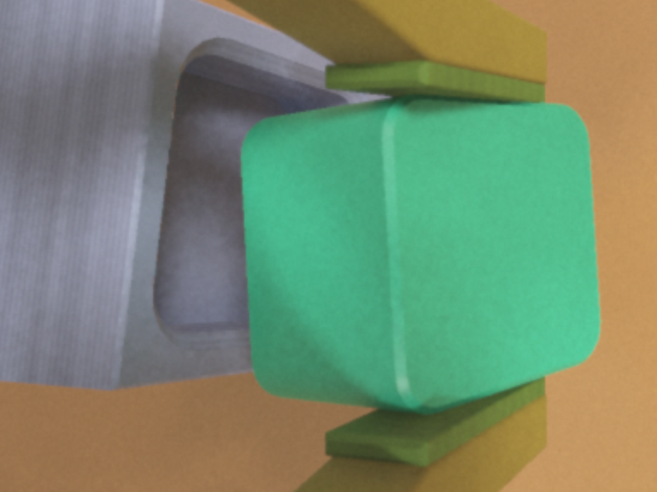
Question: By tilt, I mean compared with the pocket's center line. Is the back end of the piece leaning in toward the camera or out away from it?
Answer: toward
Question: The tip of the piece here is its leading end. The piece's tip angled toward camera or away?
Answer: away
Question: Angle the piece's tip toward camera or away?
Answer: toward
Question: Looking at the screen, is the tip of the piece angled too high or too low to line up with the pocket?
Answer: Too low
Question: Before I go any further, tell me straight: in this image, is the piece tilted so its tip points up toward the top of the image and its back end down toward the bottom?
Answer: No
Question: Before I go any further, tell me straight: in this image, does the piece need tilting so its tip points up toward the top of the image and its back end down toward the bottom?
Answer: Yes
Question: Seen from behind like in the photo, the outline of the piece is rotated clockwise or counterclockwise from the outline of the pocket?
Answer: counterclockwise
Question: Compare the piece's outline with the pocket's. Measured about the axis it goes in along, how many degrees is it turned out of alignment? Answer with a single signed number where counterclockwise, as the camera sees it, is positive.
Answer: +8 degrees
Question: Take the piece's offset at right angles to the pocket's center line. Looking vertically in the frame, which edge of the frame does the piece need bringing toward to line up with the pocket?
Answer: The top edge
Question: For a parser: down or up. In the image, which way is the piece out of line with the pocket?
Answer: down
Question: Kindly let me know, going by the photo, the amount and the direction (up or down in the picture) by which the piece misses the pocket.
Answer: Down, 4.8 mm
